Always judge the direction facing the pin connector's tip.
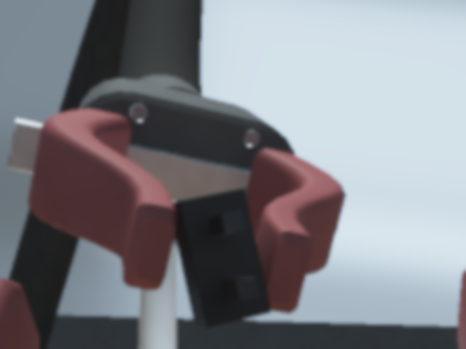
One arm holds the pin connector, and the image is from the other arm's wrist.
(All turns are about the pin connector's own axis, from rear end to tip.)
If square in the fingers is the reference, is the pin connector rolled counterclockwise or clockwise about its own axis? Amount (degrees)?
22.8° counterclockwise
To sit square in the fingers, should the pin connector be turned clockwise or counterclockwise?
Clockwise
